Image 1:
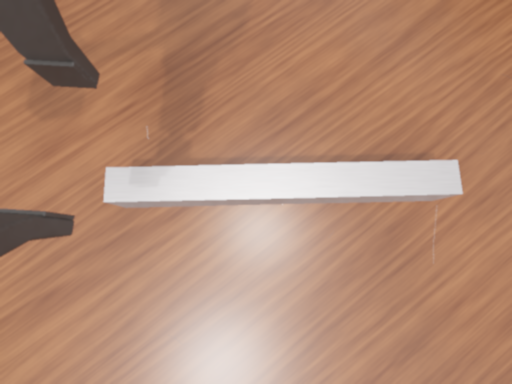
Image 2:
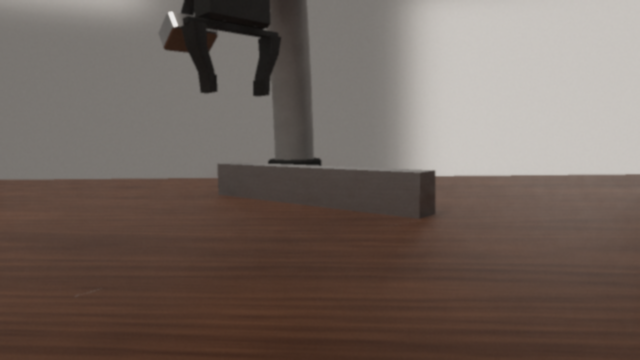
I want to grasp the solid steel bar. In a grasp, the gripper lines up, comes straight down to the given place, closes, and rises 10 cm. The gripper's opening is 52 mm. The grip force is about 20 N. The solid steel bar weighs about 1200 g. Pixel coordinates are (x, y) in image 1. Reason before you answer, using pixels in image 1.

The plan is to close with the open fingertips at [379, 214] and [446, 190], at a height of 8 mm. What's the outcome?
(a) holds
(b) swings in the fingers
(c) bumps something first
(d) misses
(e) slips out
Way in: clear.
The fingers overlap it by 23 mm from their tips.
They meet a corner or a slope.
That's too steep for friction to hold.
Answer: e
